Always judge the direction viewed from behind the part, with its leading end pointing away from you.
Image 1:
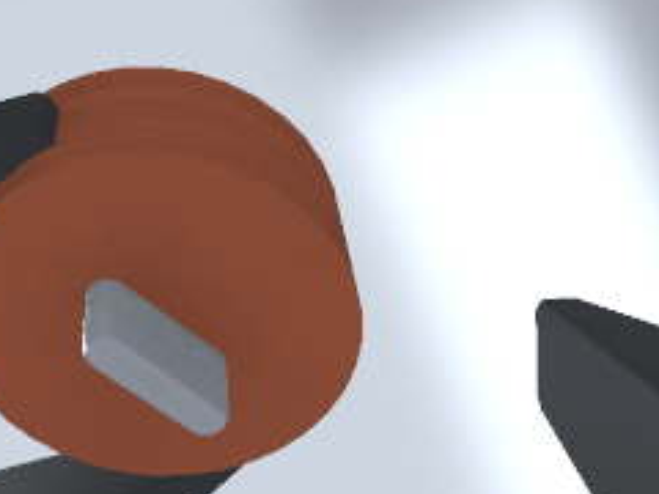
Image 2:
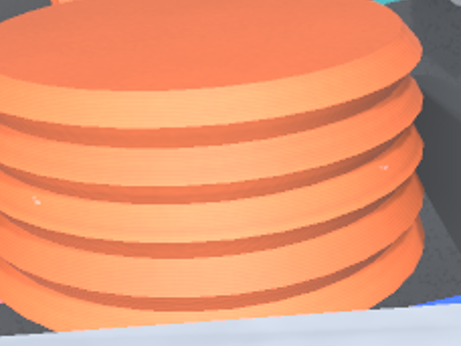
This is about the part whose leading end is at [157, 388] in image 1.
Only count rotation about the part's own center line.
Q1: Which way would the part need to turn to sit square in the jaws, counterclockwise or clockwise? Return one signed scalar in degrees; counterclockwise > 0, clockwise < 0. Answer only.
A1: 14

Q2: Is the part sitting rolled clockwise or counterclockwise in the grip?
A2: clockwise
